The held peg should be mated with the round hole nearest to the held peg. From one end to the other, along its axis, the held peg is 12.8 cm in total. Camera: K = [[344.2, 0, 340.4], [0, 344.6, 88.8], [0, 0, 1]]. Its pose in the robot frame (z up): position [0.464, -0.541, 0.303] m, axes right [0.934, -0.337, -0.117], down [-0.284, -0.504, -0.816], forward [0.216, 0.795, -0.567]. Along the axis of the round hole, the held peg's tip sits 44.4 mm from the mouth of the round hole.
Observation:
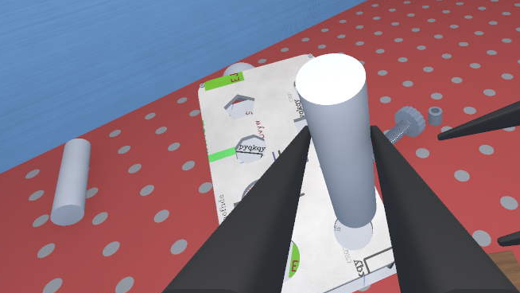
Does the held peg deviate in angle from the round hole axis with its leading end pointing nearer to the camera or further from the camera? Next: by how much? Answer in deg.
nearer, 4°

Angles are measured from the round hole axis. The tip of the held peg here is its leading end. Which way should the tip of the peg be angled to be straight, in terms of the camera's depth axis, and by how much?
Away from the camera, 4°

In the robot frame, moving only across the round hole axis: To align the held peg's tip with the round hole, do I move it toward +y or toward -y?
-y

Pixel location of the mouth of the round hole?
(353,229)

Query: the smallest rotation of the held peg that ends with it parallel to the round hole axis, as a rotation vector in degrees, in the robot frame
[7, 4, 1]

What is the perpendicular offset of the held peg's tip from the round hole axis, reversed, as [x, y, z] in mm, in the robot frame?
[-1.0, -2.6, -0.9]

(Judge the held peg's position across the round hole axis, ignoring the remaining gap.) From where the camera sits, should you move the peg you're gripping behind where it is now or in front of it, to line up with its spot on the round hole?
In front

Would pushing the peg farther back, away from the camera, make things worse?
Yes

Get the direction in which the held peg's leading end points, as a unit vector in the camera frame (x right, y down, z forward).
[0.11, 0.67, 0.74]

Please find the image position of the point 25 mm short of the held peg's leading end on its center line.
(352,190)

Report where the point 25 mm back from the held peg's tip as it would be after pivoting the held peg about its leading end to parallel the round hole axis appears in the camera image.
(356,193)

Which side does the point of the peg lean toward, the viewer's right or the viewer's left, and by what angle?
The viewer's right, 7°

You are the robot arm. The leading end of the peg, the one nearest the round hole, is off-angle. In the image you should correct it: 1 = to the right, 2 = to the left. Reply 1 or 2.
2

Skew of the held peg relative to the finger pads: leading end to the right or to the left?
right

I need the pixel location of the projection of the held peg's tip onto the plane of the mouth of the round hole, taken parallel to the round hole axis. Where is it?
(353,225)

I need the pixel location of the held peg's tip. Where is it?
(355,206)
